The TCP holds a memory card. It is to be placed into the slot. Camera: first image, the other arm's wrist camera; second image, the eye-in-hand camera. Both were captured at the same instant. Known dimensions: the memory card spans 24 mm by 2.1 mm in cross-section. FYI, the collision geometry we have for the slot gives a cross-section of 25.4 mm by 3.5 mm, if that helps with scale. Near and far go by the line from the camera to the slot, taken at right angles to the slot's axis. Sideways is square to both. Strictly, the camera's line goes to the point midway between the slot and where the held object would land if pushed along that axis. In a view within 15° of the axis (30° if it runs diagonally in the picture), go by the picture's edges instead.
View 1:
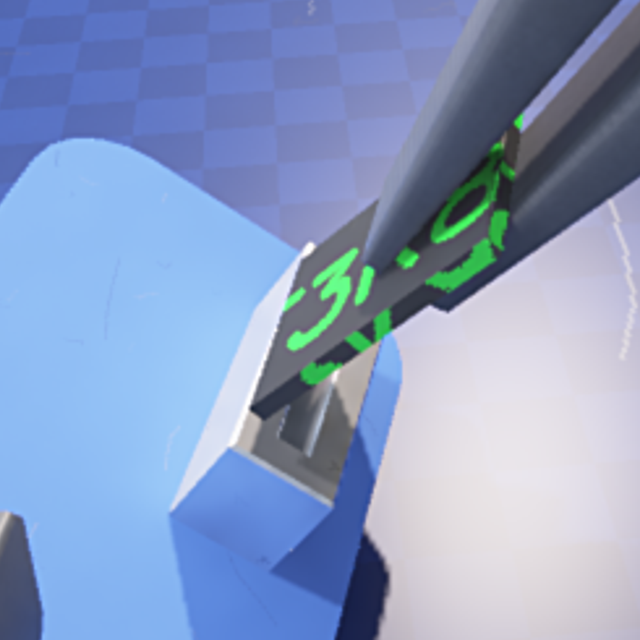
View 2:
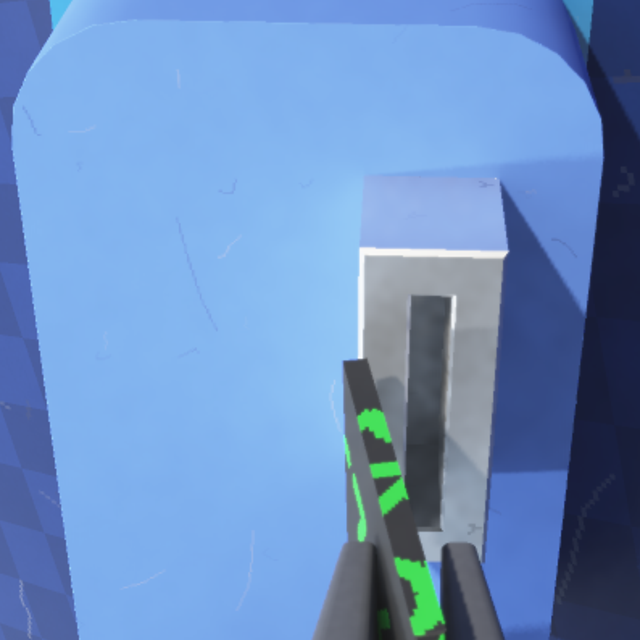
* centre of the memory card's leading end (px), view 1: x=282, y=336
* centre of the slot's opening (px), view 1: x=322, y=362
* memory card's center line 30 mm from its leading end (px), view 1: x=491, y=179
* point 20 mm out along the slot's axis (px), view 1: x=424, y=248
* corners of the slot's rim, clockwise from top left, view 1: x=334, y=282, x=359, y=298, x=308, y=453, x=279, y=436
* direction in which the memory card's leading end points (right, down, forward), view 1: [-0.68, 0.50, 0.54]
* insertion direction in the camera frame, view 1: [-0.53, 0.60, 0.59]
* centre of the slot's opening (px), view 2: x=426, y=419
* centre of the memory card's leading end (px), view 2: x=356, y=471
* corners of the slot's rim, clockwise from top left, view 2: x=411, y=297, x=452, y=298, x=440, y=529, x=403, y=528
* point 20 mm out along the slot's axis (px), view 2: x=429, y=577
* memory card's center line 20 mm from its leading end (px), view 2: x=397, y=635
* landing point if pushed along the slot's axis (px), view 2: x=358, y=448
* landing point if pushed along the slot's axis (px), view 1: x=266, y=354
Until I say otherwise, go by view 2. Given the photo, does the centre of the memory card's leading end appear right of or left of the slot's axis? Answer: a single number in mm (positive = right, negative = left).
-6
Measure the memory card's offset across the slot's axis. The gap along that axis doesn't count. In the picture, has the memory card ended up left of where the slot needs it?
Yes
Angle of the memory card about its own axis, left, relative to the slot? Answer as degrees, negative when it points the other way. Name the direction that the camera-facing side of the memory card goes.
1
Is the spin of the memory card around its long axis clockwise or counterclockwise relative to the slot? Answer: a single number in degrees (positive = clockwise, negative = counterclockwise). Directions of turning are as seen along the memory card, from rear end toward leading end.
-1
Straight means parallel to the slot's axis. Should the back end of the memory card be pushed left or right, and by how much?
Left, 11°
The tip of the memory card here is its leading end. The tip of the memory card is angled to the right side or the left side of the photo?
It is angled to the left side.
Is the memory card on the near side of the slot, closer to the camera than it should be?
No
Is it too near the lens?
No
